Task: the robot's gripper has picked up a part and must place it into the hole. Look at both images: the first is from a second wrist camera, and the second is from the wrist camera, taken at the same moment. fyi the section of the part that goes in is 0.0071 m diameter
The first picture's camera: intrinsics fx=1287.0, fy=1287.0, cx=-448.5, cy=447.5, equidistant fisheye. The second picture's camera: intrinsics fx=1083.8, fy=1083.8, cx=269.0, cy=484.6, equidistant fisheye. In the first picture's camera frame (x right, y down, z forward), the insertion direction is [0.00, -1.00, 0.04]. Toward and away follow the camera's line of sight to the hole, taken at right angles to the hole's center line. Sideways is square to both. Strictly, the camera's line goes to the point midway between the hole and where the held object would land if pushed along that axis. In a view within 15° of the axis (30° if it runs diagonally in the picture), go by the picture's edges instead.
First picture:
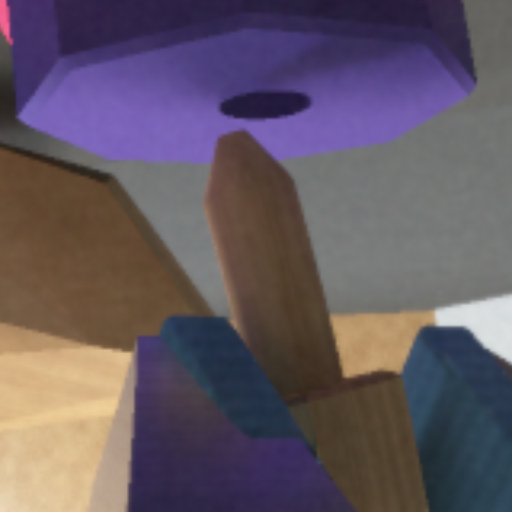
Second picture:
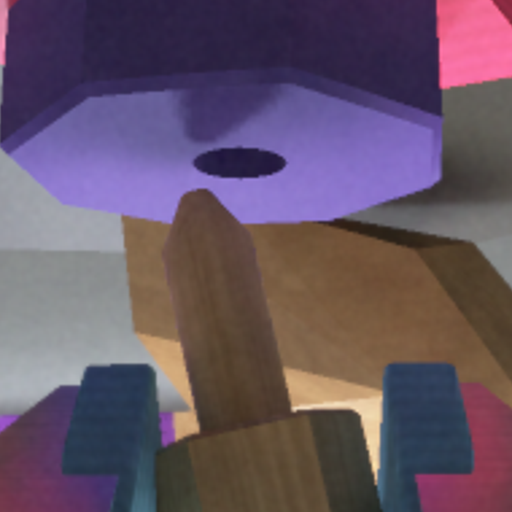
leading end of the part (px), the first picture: (231, 134)
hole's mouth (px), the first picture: (265, 105)
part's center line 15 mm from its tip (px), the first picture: (286, 337)
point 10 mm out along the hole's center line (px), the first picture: (279, 238)
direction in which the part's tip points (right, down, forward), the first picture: [-0.22, -0.97, 0.05]
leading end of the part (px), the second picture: (195, 194)
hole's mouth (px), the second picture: (239, 163)
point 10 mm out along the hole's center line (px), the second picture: (239, 287)
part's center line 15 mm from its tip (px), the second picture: (237, 380)
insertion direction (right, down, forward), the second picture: [0.00, -1.00, 0.04]
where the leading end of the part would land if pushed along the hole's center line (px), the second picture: (195, 163)
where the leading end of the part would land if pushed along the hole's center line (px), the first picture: (227, 101)
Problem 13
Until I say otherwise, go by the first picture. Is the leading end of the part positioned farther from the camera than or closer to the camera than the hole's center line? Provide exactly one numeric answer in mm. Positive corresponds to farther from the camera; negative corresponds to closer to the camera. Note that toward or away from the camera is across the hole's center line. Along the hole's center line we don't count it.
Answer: -1.9
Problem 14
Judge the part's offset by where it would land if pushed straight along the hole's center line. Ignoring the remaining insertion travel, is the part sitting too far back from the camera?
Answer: No.
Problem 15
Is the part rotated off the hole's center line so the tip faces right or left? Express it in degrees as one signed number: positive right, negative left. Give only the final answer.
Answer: -11
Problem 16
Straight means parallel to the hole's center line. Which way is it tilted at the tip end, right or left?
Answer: left
